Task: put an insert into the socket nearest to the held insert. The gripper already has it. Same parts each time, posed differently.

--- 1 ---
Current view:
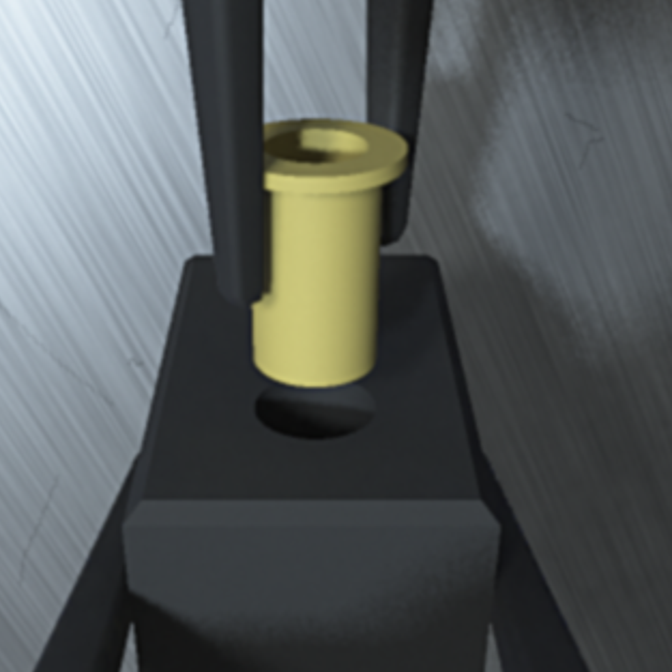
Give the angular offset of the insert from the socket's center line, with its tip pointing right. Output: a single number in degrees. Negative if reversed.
0

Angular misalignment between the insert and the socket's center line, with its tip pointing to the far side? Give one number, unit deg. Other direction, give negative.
0

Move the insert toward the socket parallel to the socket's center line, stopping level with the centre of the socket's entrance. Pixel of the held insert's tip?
(315, 406)

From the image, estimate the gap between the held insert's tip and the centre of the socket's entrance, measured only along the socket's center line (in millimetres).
8

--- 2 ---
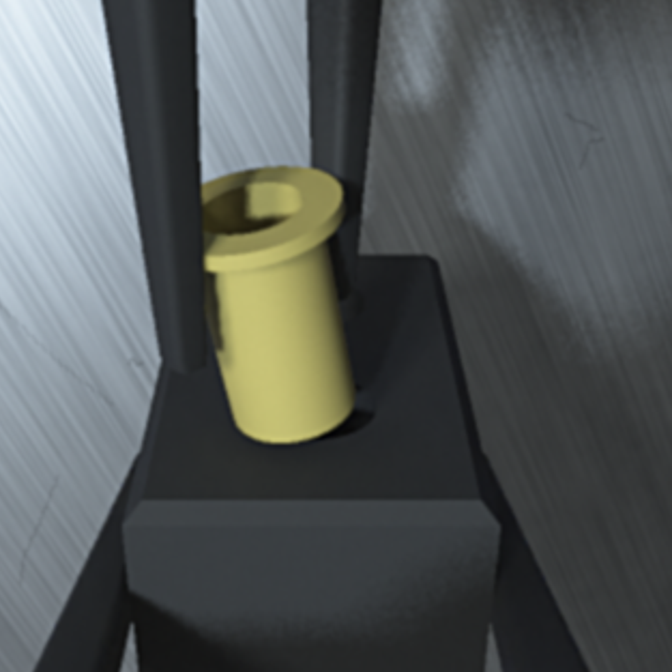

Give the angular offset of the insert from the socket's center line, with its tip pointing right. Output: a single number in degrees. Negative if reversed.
10

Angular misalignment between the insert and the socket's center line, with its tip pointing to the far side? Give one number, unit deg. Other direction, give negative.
5

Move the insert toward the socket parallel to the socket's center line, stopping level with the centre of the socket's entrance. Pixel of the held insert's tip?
(294, 424)

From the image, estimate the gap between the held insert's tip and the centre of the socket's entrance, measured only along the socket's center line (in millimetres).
4

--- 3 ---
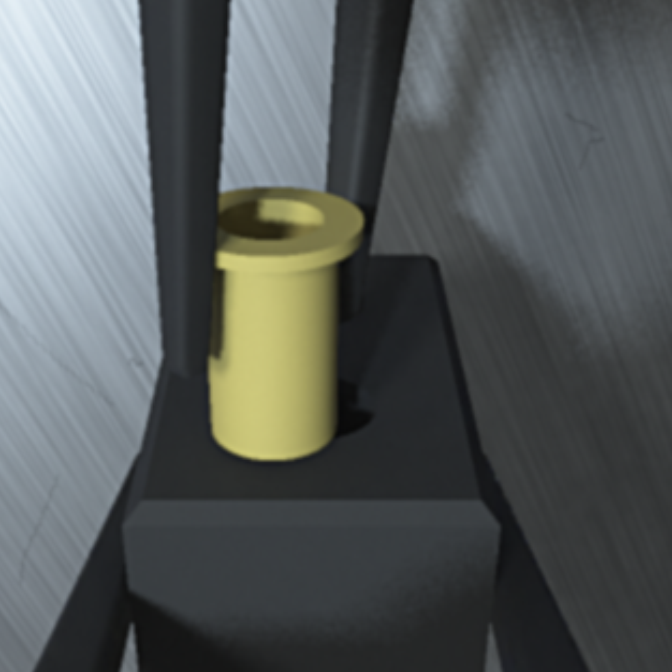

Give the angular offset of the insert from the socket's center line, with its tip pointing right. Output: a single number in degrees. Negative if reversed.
0

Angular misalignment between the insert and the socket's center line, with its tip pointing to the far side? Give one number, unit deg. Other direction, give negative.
0

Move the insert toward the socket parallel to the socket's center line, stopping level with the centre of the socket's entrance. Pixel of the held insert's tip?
(274, 433)

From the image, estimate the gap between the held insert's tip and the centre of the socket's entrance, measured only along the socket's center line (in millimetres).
1

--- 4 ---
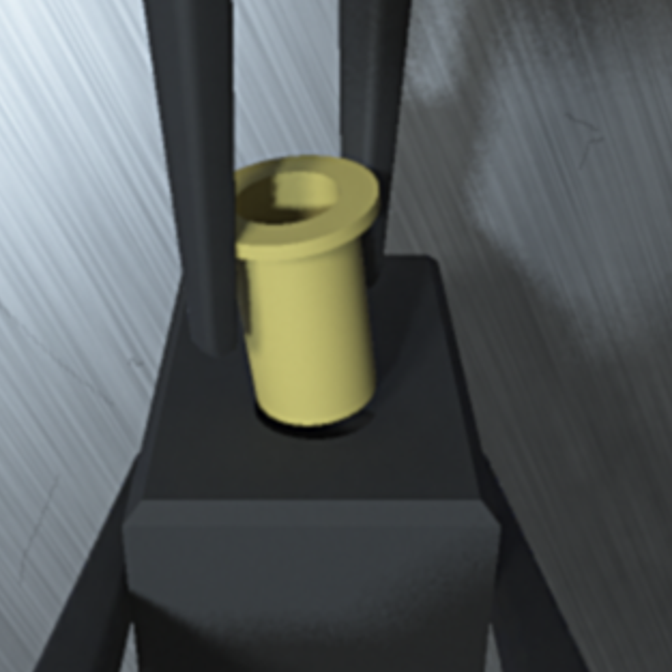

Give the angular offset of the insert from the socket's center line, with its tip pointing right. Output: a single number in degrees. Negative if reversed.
7

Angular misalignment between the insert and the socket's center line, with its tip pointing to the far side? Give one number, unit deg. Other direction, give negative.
8

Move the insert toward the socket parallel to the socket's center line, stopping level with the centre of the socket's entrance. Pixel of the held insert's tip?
(316, 406)

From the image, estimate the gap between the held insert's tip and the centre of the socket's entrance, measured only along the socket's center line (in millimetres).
3

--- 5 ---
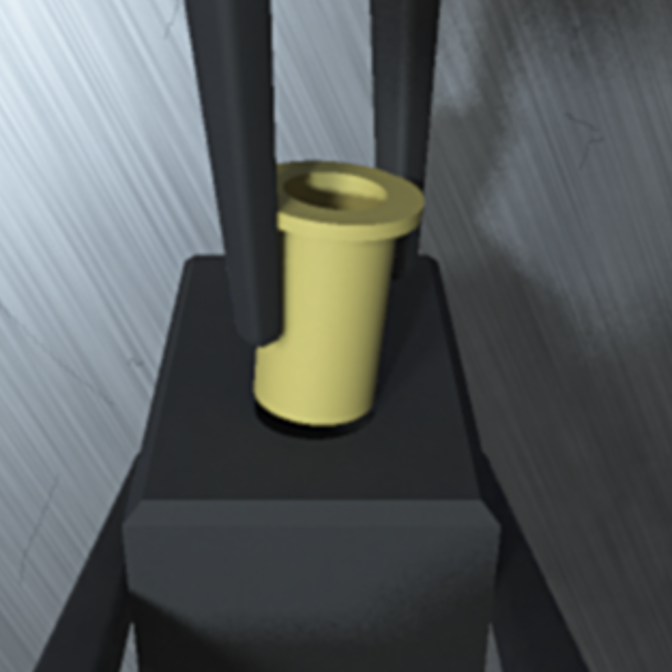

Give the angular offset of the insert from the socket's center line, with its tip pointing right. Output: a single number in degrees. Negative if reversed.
-5

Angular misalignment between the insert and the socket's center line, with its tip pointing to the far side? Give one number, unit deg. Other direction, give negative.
0

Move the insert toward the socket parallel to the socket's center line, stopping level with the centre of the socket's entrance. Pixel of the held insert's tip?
(314, 407)

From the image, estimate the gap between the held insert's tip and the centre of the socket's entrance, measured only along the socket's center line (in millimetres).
2

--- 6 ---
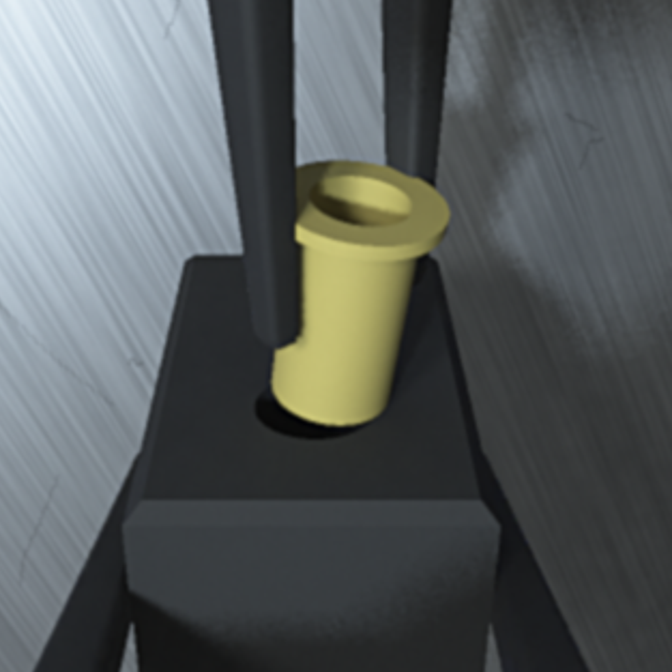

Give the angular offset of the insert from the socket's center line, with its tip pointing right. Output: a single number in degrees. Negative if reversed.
-7

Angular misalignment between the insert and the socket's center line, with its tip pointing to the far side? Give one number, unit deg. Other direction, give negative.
6

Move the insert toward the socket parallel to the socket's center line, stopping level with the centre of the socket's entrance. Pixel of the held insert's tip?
(330, 398)

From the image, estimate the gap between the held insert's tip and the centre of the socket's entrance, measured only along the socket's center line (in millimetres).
2
